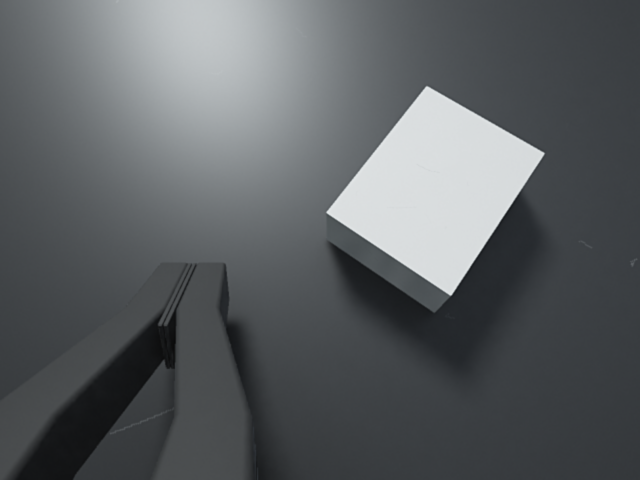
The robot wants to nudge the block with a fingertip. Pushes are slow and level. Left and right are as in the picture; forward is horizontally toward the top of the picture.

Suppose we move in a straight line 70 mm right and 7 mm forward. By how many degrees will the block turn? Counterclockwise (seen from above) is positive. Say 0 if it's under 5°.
36
